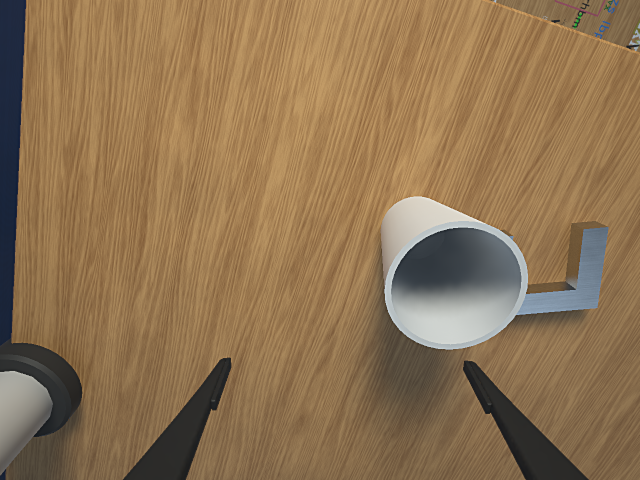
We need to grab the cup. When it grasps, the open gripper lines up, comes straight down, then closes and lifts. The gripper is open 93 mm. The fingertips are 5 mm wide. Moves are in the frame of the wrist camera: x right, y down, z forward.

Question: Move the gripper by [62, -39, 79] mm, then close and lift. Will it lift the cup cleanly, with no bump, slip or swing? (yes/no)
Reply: yes

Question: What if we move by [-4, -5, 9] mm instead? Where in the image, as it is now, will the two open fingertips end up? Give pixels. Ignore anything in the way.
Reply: [227, 343] and [446, 345]

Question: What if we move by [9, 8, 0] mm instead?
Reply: [253, 381] and [485, 383]
